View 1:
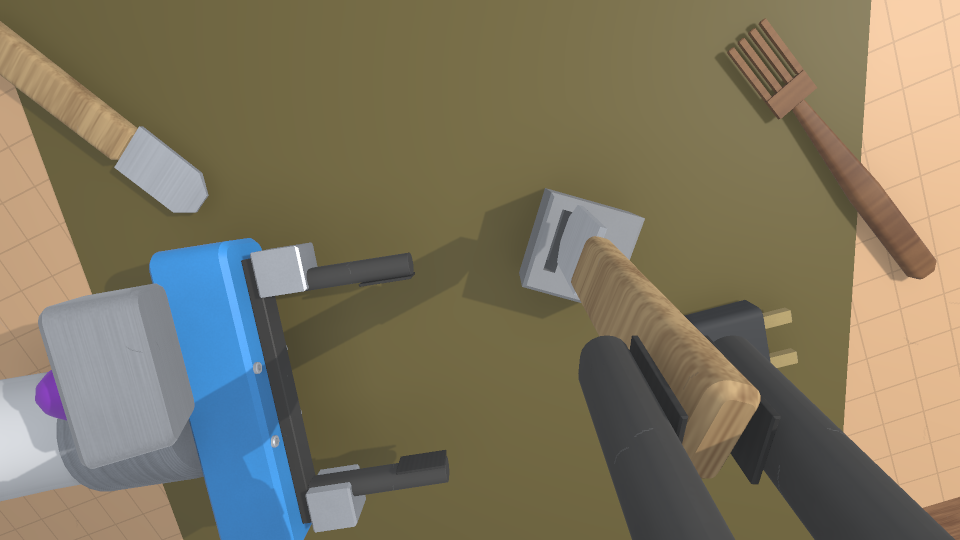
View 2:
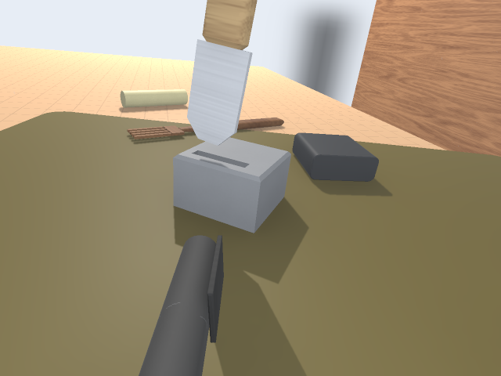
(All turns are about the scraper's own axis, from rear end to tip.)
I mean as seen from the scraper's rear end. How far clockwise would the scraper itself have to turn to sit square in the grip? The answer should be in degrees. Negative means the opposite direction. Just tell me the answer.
-16
